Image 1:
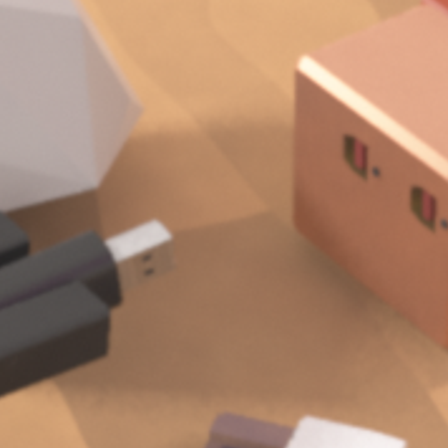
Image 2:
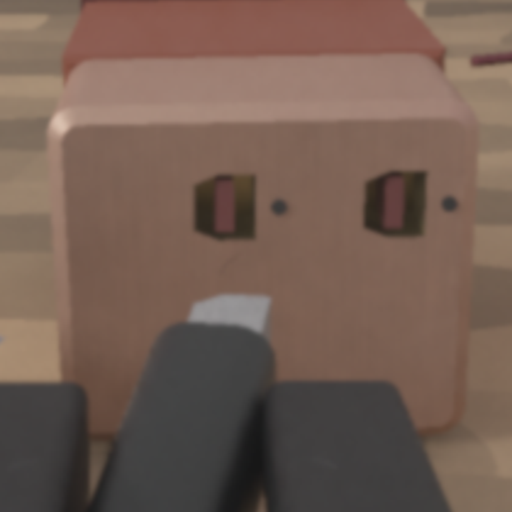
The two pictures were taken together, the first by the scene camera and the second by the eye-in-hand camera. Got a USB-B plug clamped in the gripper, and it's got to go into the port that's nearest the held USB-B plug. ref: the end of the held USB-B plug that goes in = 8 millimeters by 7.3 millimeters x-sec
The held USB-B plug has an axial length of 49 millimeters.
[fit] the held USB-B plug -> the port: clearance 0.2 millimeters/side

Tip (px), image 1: [166, 241]
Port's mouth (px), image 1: [355, 155]
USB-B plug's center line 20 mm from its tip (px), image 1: [68, 284]
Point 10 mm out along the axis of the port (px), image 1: [314, 173]
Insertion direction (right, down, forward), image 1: [0.74, -0.33, 0.59]
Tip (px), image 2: [232, 331]
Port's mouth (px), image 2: [224, 207]
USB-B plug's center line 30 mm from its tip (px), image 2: [180, 500]
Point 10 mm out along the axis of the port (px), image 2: [226, 230]
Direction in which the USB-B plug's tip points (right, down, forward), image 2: [0.16, -0.50, 0.85]
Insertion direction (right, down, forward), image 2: [0.00, -0.39, 0.92]
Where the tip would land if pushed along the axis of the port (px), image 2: [224, 208]
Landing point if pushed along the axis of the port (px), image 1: [355, 155]

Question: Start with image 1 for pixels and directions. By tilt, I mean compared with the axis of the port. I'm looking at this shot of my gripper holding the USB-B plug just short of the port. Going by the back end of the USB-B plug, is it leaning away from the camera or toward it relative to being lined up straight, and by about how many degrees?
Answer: Away from the camera, 12°

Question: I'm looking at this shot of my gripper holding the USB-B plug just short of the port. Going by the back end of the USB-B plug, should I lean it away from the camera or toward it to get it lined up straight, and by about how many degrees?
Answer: Toward the camera, 12°
